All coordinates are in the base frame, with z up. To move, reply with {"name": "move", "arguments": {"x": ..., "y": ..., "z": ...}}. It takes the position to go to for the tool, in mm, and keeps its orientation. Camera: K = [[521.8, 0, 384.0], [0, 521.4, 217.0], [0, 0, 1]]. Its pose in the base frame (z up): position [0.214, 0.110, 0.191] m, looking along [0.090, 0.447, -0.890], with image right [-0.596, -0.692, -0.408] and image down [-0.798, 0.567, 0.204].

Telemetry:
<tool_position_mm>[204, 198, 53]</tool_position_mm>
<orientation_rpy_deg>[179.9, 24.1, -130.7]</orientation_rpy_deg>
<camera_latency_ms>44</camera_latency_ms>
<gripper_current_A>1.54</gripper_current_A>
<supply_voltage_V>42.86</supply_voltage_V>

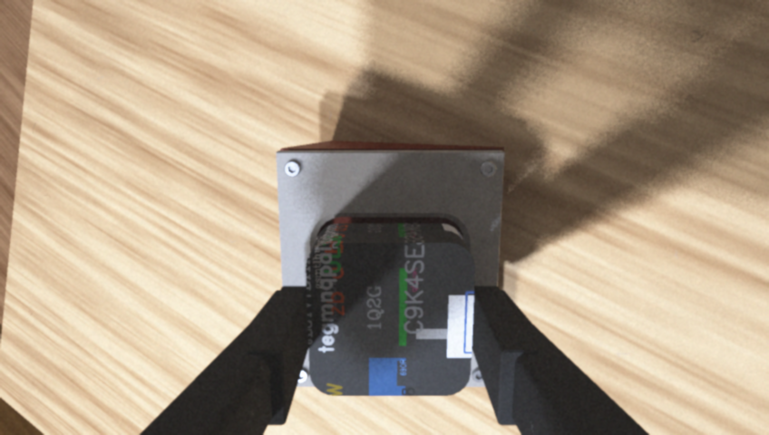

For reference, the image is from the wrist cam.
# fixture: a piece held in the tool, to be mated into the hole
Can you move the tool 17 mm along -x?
{"name": "move", "arguments": {"x": 187, "y": 198, "z": 53}}
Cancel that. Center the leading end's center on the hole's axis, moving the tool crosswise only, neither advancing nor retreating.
{"name": "move", "arguments": {"x": 204, "y": 198, "z": 53}}
